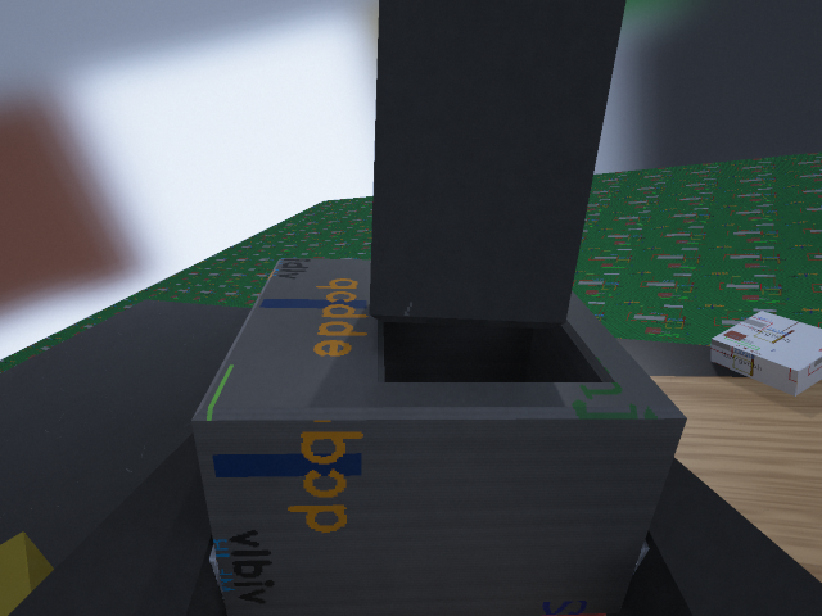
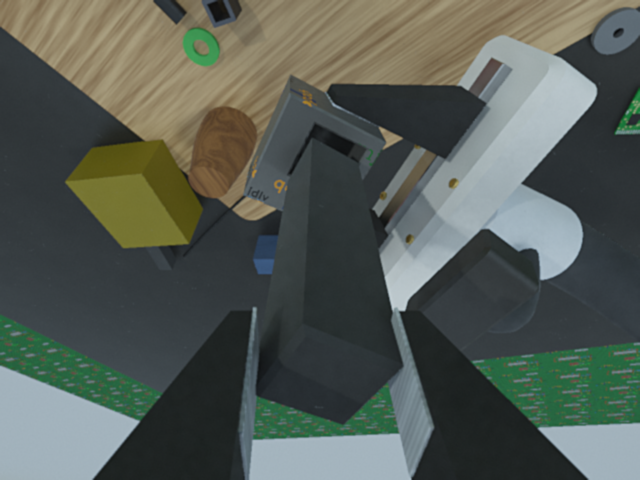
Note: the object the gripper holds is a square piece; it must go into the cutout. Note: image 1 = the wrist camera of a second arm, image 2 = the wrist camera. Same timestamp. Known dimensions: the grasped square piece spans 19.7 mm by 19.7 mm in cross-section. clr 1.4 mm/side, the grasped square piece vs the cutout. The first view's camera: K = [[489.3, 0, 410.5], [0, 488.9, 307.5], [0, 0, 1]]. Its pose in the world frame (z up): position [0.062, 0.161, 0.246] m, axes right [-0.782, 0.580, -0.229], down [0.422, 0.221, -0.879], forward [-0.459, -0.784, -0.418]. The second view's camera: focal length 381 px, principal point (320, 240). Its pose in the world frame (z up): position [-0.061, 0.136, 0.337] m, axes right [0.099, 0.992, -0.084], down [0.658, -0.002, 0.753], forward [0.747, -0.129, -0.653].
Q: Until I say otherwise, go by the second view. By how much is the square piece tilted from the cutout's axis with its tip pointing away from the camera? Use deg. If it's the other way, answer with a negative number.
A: 3.4
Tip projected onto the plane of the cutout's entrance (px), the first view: (453, 322)
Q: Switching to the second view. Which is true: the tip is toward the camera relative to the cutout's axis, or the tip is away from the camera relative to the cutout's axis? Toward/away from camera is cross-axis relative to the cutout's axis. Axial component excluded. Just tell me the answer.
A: Away
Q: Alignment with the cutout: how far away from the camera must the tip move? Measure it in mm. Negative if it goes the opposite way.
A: -2
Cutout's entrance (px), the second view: (327, 162)
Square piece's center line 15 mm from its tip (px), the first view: (468, 166)
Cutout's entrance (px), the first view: (476, 326)
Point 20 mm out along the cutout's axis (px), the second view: (331, 186)
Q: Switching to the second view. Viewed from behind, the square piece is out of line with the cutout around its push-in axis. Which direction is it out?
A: Clockwise
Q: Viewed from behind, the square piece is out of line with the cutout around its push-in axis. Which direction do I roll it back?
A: Counterclockwise
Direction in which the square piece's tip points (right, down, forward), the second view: [0.00, -0.54, 0.84]
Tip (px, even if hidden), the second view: (322, 171)
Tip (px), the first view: (455, 296)
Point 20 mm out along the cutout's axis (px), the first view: (496, 155)
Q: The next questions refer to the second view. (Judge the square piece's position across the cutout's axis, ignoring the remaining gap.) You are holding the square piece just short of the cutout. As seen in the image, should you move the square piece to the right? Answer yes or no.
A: Yes
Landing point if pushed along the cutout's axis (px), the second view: (321, 167)
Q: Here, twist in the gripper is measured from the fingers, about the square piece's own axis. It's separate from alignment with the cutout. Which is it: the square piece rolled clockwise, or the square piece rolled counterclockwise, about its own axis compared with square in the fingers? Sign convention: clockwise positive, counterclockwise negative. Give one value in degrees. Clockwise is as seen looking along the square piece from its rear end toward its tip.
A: 26.3
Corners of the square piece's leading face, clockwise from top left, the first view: (384, 272), (511, 278), (548, 328), (381, 321)
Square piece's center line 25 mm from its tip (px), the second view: (323, 200)
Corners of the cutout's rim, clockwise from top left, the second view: (314, 123), (367, 150), (338, 196), (288, 174)
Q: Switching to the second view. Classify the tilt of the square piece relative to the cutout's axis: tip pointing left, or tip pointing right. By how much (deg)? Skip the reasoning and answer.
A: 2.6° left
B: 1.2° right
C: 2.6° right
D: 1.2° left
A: C
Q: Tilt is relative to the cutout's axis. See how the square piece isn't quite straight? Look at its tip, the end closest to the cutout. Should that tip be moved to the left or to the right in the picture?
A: Left
